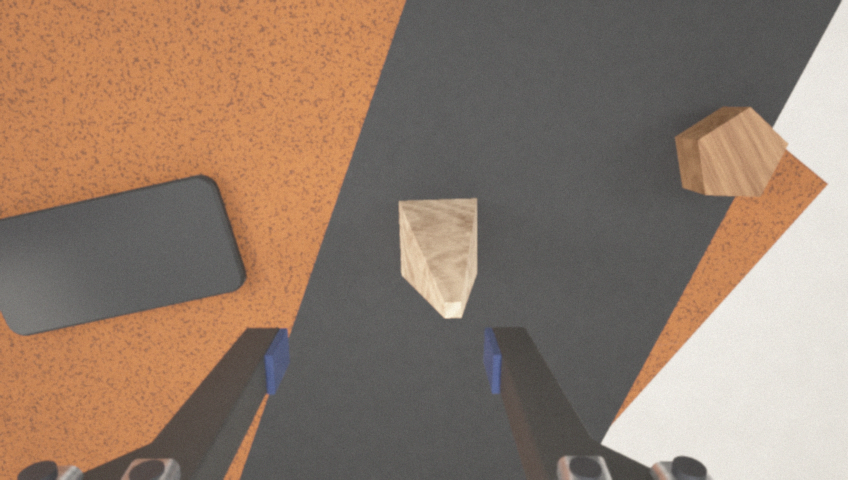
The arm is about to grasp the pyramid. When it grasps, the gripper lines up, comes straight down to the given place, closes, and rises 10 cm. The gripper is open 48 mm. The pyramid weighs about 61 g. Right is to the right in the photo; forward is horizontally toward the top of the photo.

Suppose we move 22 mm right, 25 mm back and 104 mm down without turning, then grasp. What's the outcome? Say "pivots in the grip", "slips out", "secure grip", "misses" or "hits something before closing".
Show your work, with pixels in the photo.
Open fingertips: (394, 289) and (499, 289)
Their height above the table: 91 mm
Way in: clear.
The fingers overlap it by 25 mm from their tips.
Width at the pads: 15 mm
Once gripped, the pads press on it about 10° from head-on.
Weight: about 61 g
Center of mass: (441, 252), 0 mm horizontally from the middle of where it's gripped
The pads can hold that.
Answer: secure grip
